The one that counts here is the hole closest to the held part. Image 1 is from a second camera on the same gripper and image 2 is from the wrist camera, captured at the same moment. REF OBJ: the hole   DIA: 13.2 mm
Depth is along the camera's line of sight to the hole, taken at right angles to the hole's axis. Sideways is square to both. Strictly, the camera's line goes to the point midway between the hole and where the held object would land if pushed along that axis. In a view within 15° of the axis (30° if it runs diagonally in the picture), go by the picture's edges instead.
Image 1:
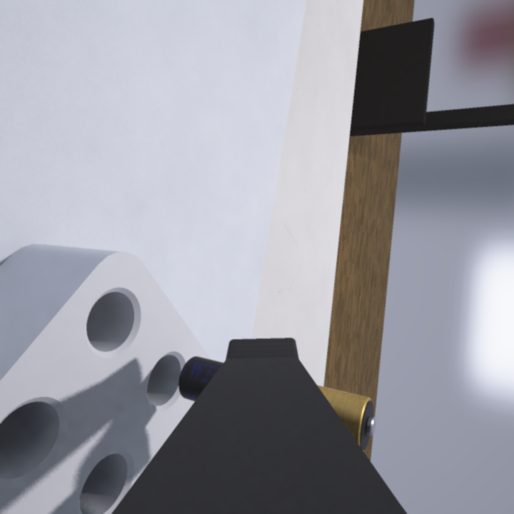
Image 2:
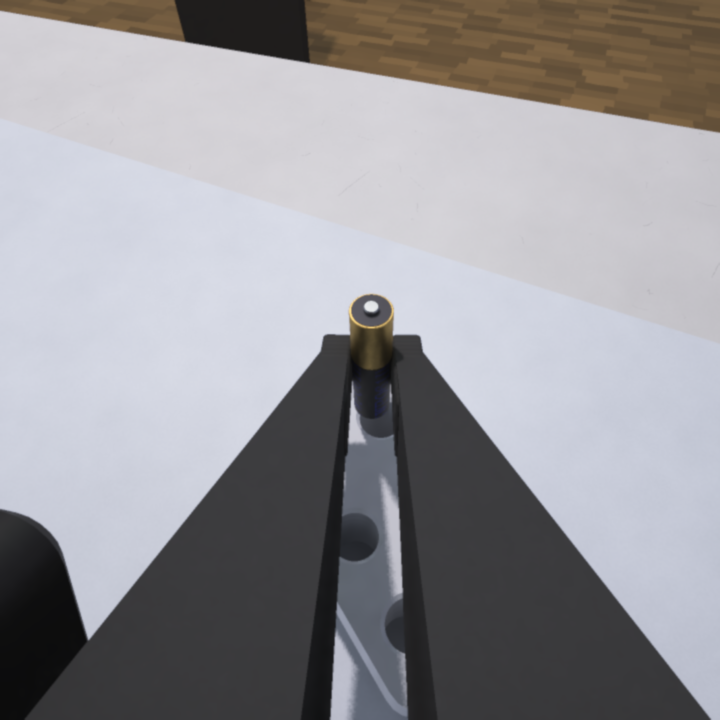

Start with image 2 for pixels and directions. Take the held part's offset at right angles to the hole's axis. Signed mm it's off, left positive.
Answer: 2.8 mm
